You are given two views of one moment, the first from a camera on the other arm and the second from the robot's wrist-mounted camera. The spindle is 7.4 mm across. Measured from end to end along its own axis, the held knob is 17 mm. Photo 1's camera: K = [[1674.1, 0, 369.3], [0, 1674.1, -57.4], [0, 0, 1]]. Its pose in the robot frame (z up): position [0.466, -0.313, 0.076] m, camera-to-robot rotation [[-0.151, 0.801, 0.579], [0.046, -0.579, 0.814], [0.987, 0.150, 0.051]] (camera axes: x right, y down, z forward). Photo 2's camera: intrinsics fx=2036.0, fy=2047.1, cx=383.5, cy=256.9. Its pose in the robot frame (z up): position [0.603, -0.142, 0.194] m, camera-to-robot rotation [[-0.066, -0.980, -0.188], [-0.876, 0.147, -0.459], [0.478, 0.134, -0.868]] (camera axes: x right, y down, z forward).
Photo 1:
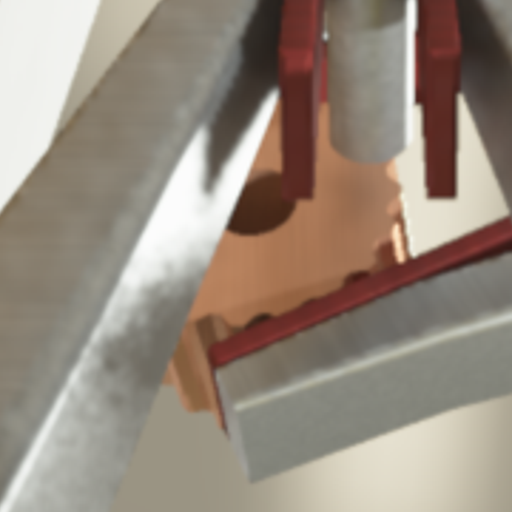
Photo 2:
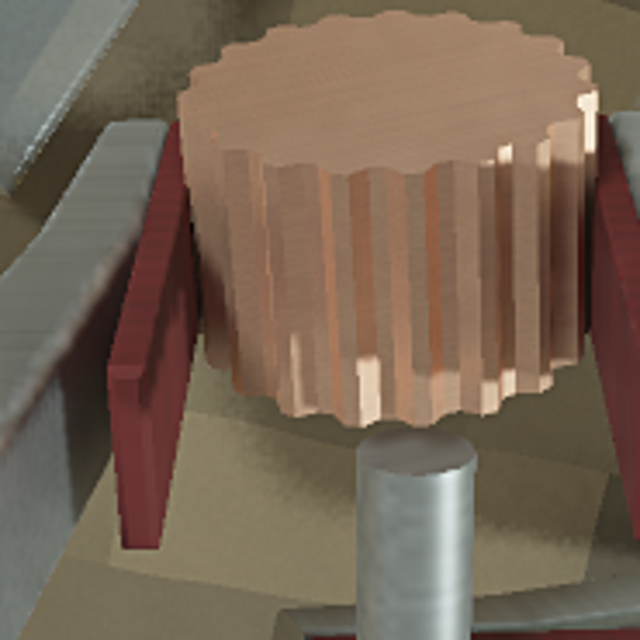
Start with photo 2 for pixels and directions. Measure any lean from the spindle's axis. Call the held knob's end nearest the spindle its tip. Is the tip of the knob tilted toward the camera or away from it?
away
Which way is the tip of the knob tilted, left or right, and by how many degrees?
Right, 3 degrees
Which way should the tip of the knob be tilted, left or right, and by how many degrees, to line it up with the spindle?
Left, 3 degrees
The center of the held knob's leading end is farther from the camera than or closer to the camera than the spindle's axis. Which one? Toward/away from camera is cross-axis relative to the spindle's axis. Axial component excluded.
farther
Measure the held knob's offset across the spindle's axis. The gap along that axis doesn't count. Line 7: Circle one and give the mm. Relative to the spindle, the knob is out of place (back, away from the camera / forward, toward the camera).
Back, away from the camera, 10.8 mm
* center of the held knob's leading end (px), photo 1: [255, 201]
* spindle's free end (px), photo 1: [369, 135]
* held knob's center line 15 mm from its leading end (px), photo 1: [281, 301]
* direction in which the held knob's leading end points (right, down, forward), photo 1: [-0.12, -0.74, -0.66]
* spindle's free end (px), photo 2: [416, 450]
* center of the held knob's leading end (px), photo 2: [396, 321]
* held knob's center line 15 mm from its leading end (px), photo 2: [387, 115]
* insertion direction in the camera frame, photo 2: [-0.01, 0.95, 0.32]
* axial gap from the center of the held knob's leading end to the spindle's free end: 4.6 mm
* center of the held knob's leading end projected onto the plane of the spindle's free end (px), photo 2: [396, 385]
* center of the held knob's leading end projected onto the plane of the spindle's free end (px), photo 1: [253, 163]
